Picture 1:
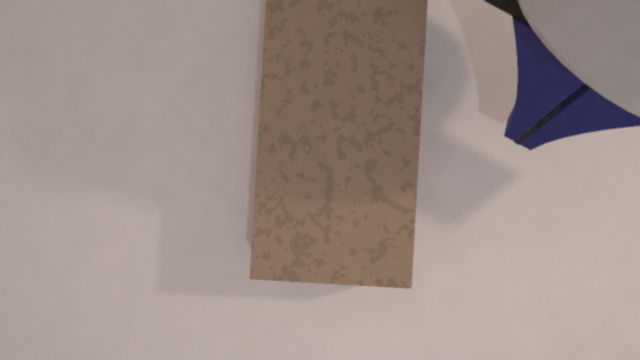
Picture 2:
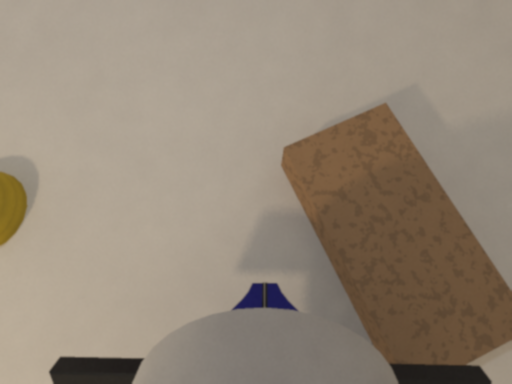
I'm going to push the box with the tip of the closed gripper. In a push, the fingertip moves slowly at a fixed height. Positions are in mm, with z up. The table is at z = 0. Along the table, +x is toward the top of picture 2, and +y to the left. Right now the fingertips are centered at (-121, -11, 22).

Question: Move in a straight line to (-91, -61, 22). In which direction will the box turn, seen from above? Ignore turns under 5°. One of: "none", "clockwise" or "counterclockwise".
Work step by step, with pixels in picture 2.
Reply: The push goes from (264, 291) to (364, 227).
In picture 2, it goes mostly right.
The center of mass is at (385, 232). Projected to the push's height, it's at (392, 230).
The push's line passes above the center of mass.
Pushing right, above the center of mass, turns it clockwise.
Answer: clockwise

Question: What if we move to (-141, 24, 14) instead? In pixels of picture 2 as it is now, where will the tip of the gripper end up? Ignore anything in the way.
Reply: (193, 332)
